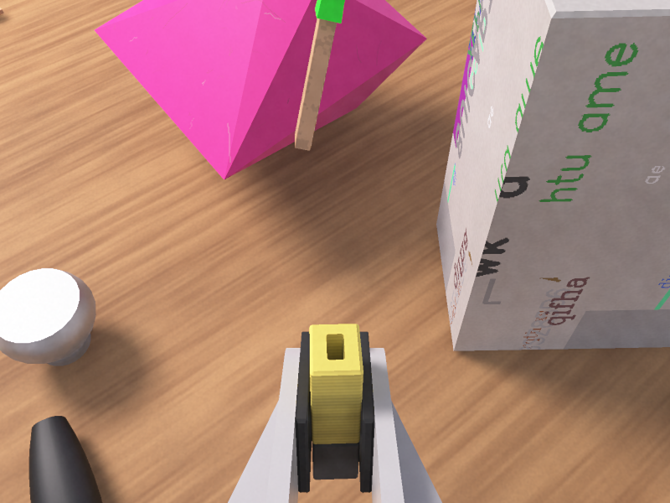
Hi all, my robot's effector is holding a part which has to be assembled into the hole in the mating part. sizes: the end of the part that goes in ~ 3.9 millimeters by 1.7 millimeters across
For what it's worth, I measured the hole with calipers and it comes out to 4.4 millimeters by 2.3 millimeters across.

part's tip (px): (302, 143)
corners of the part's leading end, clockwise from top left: (294, 136), (309, 139), (310, 151), (294, 148)
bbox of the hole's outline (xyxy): [326, 333, 345, 360]
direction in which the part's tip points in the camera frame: [-0.21, 0.86, 0.46]
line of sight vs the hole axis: 43 deg
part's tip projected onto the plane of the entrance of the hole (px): (307, 312)
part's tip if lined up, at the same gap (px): (337, 173)
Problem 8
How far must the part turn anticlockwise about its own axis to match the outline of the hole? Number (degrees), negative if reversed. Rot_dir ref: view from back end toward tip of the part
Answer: 0
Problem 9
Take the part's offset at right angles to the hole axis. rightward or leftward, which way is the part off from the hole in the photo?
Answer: leftward
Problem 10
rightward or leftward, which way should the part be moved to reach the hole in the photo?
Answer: rightward
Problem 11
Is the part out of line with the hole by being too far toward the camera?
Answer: No
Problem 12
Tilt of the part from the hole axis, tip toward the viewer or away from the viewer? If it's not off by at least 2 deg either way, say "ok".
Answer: toward
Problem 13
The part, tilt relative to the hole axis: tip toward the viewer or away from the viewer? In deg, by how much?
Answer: 10 deg toward
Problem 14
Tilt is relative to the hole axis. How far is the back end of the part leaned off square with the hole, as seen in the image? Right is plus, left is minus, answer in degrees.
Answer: 12°
